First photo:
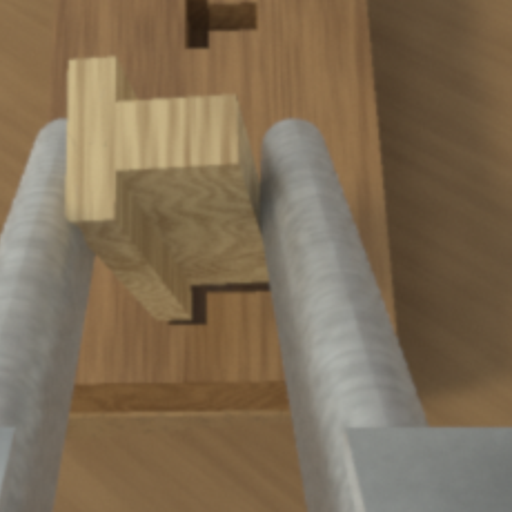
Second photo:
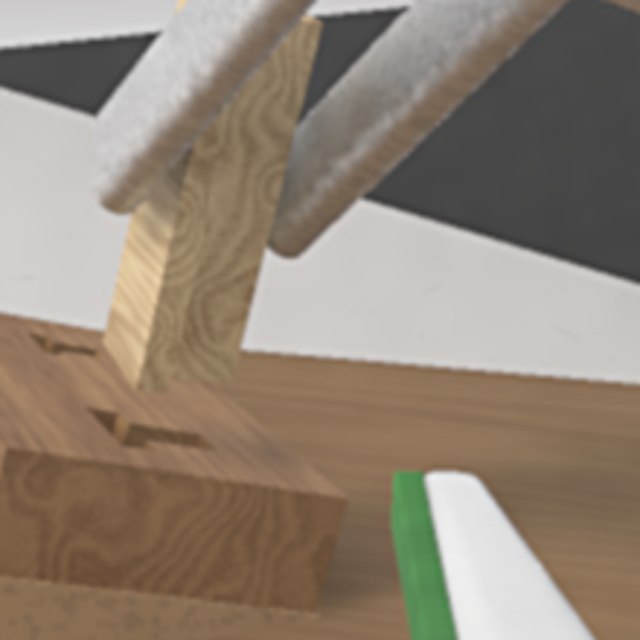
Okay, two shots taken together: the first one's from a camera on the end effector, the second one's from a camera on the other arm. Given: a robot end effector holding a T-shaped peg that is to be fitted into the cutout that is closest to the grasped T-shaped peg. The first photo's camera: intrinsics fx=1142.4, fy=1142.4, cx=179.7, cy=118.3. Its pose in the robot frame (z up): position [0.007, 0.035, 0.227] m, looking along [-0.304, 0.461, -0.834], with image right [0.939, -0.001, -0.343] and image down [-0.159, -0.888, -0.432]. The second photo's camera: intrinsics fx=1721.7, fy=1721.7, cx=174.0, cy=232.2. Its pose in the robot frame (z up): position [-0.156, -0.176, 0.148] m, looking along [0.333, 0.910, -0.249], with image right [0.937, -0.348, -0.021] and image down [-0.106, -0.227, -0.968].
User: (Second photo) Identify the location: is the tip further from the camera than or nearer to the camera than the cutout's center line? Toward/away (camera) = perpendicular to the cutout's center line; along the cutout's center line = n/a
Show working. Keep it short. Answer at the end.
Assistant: The second photo: tip at [172, 369], cutout at [156, 434]
The first photo: tip at [215, 259], cutout at [226, 267]
Let g be the gap along the axis, d the offset away from the second photo's camera, and s the offset to the right in the second photo
s ≈ -0.5 mm
In the second photo it looks 12.3 mm out along the axis: 0.97 g + 0.25 d = 12.3
In the first photo it looks 1.5 mm out along the axis: 0.34 g + 0.85 d - 0.4 s = 1.5
Solving: g = 13.7 mm, d = -3.9 mm
Answer: Nearer
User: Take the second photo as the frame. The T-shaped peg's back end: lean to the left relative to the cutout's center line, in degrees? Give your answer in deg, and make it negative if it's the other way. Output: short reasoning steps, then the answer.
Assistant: Tip at [172, 369]
50 mm back along its center line: [233, 110]
If it were straight, that would be at [244, 107]
The difference has a component of 9.6 px to the left
At about 5.62 px/mm, that's 9.6 / 5.62 = 1.7 mm
Its back end leans asin(1.7 / 50) = 2° that way, so its tip points to the right
Answer: +2
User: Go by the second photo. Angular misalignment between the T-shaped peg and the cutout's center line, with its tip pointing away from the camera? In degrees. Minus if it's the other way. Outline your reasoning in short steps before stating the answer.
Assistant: If it were straight, the T-shaped peg would be seen about 78° from end-on
It's seen about 69° from end-on
Its back end leans 78 - 69 = 9° nearer to the camera, so its tip points further from the camera
Answer: +9
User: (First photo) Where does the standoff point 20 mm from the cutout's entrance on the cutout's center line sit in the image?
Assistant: [225, 227]
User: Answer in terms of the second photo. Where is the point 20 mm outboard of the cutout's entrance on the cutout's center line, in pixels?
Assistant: [184, 333]
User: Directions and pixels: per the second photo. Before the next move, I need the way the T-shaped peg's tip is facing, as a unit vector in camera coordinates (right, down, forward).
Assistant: [-0.22, 0.93, 0.29]
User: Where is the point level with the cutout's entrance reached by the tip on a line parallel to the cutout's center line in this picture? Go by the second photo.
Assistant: [152, 439]
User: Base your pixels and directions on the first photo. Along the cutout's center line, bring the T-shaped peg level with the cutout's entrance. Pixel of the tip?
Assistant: [216, 284]
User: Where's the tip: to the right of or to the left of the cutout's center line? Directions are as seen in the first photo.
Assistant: Left
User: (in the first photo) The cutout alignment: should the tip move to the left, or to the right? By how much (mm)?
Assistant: Right, 2.1 mm
